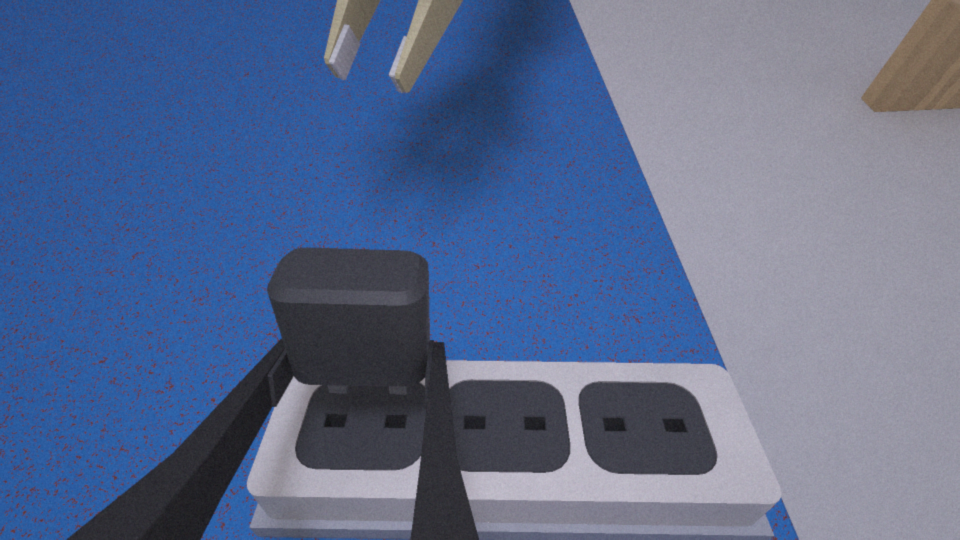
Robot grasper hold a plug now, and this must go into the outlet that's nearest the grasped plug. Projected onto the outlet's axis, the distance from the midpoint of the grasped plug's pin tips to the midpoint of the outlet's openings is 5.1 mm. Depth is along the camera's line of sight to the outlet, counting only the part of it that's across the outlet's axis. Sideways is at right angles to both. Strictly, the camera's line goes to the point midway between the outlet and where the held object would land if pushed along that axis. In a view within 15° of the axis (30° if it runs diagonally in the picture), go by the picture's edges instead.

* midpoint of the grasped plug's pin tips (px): (369,390)
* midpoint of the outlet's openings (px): (365,420)
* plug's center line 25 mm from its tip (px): (362,345)
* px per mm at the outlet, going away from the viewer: 2.4
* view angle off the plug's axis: 36.8°
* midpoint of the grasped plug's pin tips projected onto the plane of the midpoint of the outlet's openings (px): (371,397)
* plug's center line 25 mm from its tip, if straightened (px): (357,348)
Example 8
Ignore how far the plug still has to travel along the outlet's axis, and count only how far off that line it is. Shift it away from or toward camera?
Toward
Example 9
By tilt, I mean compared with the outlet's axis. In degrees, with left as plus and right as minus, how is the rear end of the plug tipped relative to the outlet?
-3.6°
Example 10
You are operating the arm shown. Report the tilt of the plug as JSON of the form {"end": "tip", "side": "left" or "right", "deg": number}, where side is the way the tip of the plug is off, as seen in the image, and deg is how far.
{"end": "tip", "side": "left", "deg": 3.6}
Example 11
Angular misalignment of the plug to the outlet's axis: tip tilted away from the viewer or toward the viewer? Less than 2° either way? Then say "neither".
neither
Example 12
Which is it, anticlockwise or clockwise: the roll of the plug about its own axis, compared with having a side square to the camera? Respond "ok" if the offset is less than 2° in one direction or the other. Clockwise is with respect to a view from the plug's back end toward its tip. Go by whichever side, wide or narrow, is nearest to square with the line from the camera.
clockwise
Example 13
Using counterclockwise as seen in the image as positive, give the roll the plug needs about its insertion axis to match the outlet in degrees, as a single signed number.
-1.7
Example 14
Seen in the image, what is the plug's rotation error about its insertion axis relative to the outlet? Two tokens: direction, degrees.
anticlockwise 1.7
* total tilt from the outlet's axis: 3.9°
